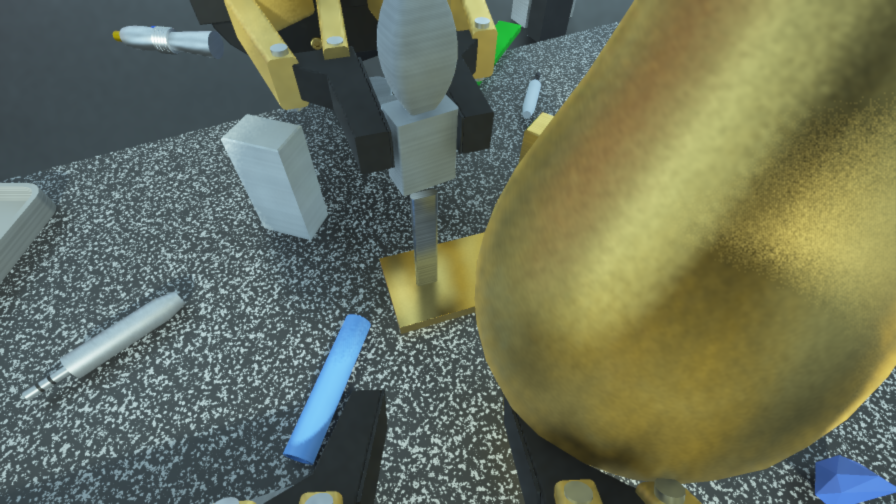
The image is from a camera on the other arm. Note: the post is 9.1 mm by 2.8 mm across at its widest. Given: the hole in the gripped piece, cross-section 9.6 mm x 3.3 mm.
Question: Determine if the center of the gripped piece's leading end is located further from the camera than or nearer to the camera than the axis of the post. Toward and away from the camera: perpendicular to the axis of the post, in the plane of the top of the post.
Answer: nearer
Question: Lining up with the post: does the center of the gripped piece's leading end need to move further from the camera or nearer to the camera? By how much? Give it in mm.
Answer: further, 7 mm
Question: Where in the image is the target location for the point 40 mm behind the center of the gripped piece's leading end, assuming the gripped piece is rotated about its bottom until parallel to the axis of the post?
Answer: [416, 30]
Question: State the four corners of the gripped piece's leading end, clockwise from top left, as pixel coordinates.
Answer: [388, 175], [439, 158], [456, 178], [403, 197]
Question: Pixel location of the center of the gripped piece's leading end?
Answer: [422, 176]
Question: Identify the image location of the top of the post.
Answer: [423, 194]
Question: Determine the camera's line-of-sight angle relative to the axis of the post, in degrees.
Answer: 46 degrees
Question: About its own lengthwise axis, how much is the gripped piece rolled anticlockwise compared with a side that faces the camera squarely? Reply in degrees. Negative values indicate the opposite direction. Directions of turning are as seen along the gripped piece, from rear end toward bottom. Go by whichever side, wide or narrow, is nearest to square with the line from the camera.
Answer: 25
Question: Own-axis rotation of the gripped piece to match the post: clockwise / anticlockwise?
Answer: clockwise
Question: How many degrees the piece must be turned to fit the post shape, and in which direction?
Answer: 10° clockwise
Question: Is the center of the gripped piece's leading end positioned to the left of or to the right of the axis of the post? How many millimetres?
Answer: 0 mm
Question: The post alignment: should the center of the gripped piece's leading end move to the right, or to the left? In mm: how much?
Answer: 0 mm
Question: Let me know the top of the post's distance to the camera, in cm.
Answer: 13.4 cm
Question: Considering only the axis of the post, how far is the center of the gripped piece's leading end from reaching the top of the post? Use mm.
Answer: 13 mm
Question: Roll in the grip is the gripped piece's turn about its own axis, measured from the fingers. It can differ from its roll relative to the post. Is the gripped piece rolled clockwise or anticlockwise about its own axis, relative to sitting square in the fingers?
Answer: anticlockwise
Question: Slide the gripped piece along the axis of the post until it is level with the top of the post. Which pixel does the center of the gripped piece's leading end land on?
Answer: [423, 209]
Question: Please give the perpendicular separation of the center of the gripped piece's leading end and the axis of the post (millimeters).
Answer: 7 mm
